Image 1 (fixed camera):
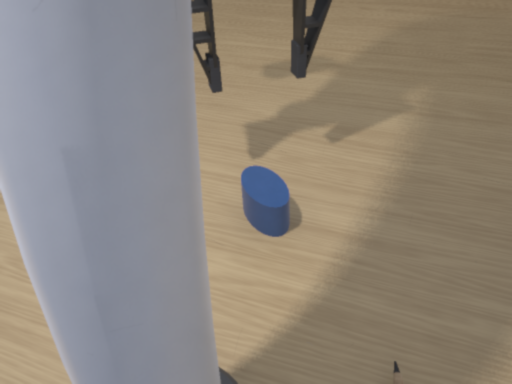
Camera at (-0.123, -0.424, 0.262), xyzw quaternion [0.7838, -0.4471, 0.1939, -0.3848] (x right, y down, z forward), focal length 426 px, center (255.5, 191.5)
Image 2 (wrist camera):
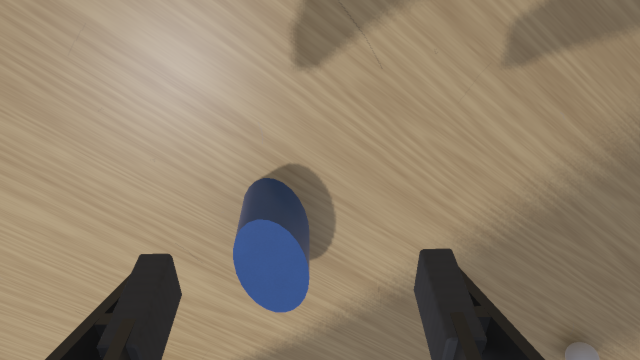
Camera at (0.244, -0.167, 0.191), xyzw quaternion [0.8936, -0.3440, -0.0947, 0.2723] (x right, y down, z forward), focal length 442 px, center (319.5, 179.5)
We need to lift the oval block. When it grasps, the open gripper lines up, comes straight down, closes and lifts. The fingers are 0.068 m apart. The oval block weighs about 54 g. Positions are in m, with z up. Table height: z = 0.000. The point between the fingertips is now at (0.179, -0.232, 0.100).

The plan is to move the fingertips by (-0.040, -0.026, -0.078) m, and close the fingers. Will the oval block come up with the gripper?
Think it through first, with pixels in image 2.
Open fingertips: (207, 225) and (346, 223)
Their height above the table: 0.022 m
Way in: clear.
The fingers overlap it by 0.012 m from their tips.
Width at the pads: 0.032 m
Once gripped, the pads press on it about 15° from head-on.
Weight: about 54 g
Center of mass: (274, 246), 0.018 m horizontally from the middle of where it's gripped
The pads can hold that.
Answer: Yes.

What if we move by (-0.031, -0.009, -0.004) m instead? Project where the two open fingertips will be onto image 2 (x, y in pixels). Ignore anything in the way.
(142, 326) and (351, 322)

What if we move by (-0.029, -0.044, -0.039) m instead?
(241, 296) and (401, 293)

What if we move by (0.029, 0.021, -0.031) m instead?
(210, 115) and (436, 112)

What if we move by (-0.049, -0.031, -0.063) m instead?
(198, 262) and (342, 260)

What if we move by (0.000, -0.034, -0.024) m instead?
(268, 276) and (456, 272)

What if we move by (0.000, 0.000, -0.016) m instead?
(190, 238) and (406, 234)

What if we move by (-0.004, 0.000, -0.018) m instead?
(184, 240) and (395, 237)
